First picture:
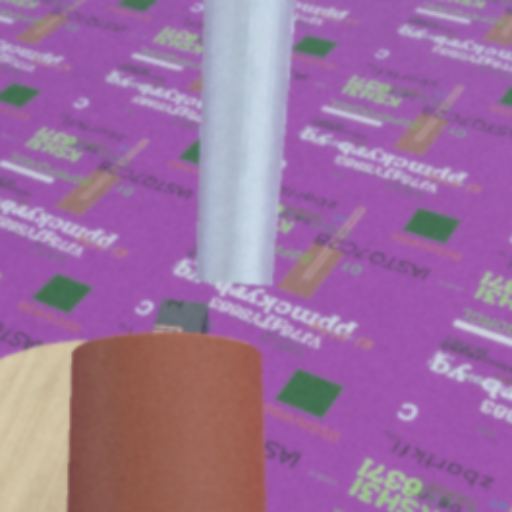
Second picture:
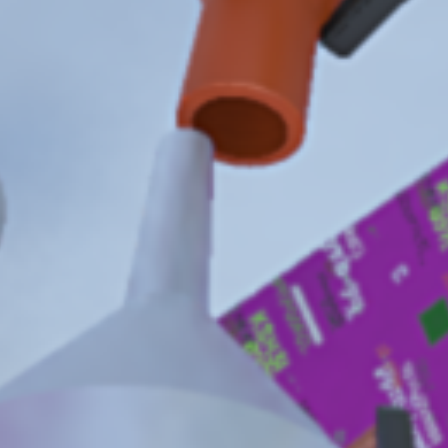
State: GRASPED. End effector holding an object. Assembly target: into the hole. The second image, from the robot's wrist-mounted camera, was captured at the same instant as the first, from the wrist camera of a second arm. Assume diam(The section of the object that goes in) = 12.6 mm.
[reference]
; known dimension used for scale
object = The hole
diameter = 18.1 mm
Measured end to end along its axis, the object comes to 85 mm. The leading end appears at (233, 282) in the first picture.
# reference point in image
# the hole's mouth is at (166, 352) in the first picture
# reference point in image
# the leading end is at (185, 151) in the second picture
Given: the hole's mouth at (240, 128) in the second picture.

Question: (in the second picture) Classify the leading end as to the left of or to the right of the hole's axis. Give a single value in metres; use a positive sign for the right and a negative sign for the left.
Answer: -0.0087
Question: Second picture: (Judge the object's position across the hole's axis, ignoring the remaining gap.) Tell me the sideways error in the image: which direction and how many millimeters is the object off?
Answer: Left, 8.7 mm
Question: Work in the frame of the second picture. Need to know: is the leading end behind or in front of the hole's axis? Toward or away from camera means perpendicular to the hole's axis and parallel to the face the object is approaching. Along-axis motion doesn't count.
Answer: in front
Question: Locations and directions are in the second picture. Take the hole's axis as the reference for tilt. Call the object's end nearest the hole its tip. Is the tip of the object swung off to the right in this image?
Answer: No.
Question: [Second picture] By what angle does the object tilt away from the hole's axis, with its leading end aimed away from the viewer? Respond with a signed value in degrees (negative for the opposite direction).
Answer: 15
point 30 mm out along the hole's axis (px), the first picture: (166, 135)
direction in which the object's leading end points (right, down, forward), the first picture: [-0.07, 0.99, -0.13]
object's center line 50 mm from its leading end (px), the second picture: (158, 377)
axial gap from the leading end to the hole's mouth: 0.0098 m
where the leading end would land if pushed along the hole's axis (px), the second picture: (195, 110)
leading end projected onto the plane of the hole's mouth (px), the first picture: (235, 356)
